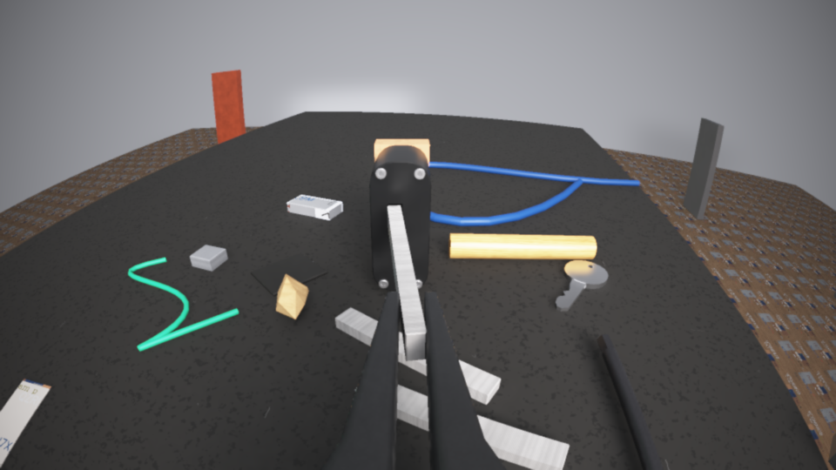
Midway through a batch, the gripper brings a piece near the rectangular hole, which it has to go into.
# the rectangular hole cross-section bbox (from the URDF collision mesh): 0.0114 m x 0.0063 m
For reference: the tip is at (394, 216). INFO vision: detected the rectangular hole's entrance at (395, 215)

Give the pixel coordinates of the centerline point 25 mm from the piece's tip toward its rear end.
(398, 244)

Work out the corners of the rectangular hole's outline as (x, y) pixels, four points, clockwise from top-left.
(388, 204), (401, 204), (401, 226), (388, 226)

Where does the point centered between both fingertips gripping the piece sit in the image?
(411, 302)

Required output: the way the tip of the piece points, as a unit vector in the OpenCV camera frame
[-0.12, -0.48, 0.87]

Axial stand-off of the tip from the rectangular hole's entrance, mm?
9.0 mm

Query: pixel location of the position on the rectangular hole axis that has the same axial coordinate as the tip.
(394, 223)

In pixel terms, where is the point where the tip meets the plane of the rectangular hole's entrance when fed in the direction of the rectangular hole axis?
(394, 208)

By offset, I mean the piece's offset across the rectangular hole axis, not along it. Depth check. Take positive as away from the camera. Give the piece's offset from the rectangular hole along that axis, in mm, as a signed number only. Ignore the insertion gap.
-3.5

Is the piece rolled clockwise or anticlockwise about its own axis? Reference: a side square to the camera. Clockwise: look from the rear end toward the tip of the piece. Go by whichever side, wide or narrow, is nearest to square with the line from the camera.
Clockwise

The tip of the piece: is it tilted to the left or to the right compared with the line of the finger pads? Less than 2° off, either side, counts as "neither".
Left

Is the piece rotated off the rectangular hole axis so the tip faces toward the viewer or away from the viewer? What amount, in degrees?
2° toward
